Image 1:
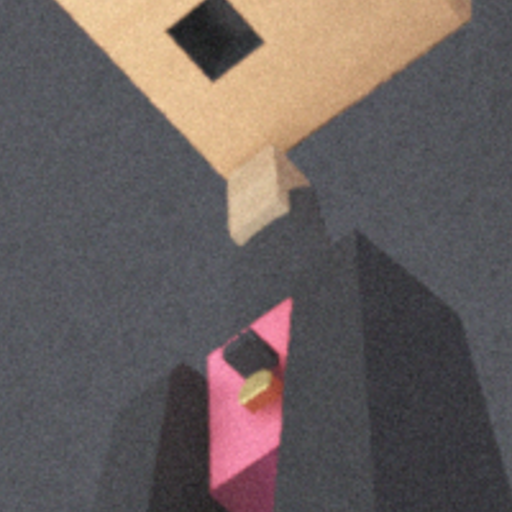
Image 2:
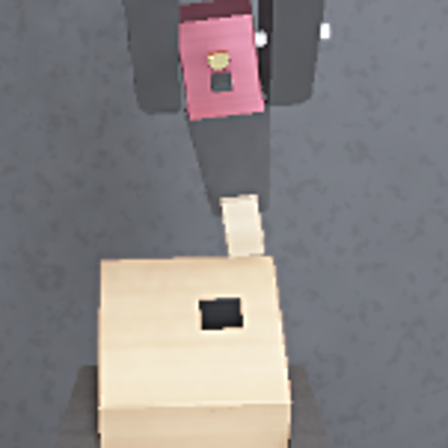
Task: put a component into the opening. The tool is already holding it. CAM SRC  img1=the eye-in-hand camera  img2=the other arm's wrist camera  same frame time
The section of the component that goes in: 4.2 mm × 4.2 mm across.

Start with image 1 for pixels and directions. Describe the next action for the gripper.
Tilt the component's back end 9.2° left and 3.2° away from the camera, pivoting on its tip. Move the component 6.7 mm left and 8.7 mm towards the camera. Then push it straight in.
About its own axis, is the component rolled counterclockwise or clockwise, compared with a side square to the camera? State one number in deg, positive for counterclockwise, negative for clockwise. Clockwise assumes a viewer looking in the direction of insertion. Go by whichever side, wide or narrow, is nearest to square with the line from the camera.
34.9
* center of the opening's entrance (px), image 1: [215, 36]
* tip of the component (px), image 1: [268, 178]
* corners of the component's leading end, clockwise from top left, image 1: [227, 175], [272, 141], [310, 181], [264, 214]
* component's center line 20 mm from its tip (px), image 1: [282, 332]
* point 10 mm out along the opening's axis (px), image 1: [190, 99]
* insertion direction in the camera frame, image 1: [0.13, -0.55, 0.83]
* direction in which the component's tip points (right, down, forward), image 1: [-0.04, -0.54, 0.84]
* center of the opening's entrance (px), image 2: [221, 313]
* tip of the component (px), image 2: [246, 245]
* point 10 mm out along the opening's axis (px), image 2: [222, 253]
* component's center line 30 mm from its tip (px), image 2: [216, 38]
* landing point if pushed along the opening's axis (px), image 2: [245, 253]
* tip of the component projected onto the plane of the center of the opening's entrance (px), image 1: [271, 170]
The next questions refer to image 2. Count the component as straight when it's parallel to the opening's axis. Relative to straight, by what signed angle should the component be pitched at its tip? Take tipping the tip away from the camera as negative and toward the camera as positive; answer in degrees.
-5.4°
